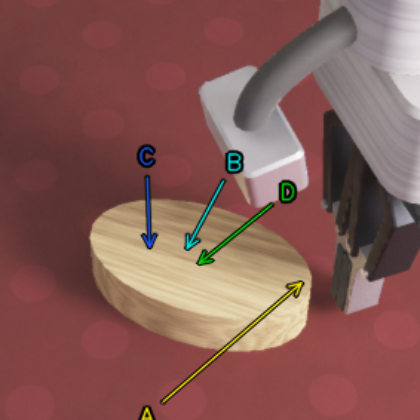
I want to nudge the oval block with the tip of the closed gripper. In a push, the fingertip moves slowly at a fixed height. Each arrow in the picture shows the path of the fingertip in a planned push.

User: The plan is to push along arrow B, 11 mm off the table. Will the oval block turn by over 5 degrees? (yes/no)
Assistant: yes

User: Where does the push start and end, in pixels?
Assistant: From (223, 180) to (187, 248)
